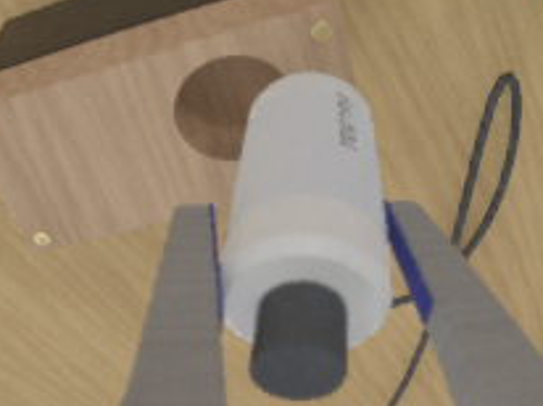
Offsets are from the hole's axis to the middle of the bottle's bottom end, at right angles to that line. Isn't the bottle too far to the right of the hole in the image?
Yes

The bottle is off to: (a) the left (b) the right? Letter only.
b

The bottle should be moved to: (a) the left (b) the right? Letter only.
a

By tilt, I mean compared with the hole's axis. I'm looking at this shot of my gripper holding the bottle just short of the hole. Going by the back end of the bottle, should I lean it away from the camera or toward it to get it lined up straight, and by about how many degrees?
Away from the camera, 3.8°

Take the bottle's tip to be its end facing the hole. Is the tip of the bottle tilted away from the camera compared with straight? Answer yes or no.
yes

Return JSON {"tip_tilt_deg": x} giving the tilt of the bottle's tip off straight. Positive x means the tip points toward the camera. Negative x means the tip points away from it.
{"tip_tilt_deg": -3.8}

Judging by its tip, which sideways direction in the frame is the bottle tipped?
Right
